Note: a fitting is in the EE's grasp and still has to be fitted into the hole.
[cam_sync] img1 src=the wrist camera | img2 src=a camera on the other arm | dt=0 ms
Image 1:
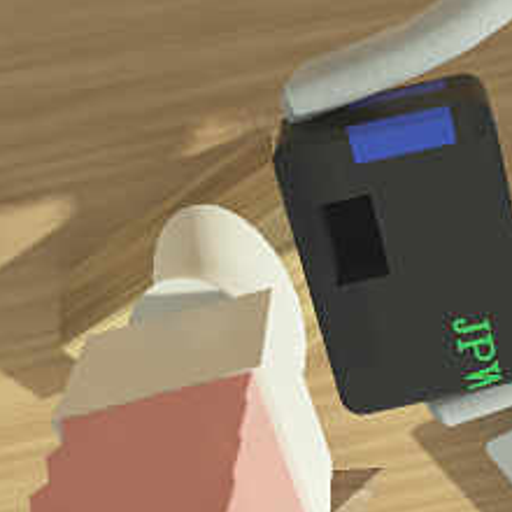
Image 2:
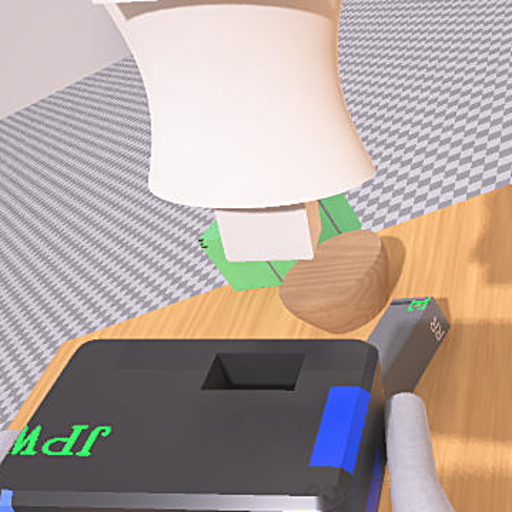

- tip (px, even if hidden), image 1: [237, 283]
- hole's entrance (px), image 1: [353, 240]
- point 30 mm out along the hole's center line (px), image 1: [350, 331]
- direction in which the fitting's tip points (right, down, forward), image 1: [-0.11, -0.46, 0.88]
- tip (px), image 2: [275, 246]
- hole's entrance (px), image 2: [254, 371]
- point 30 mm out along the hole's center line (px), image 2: [198, 134]
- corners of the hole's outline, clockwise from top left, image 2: [217, 353], [306, 353], [294, 390], [200, 389]
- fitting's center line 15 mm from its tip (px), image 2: [253, 135]
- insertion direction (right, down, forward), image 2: [0.07, 0.80, 0.60]
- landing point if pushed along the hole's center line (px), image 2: [286, 302]
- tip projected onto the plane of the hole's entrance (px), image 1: [242, 259]
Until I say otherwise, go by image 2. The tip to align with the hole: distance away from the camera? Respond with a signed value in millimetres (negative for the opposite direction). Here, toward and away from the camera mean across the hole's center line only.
-13
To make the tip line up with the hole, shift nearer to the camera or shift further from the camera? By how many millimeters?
13 mm nearer
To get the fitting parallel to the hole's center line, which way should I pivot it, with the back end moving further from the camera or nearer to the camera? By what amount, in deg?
1 degree further
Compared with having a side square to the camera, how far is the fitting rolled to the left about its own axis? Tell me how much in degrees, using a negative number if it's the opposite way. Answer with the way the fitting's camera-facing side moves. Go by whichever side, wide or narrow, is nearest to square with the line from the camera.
16
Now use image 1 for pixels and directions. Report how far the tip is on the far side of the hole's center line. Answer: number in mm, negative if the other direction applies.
5
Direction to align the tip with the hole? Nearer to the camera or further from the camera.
nearer
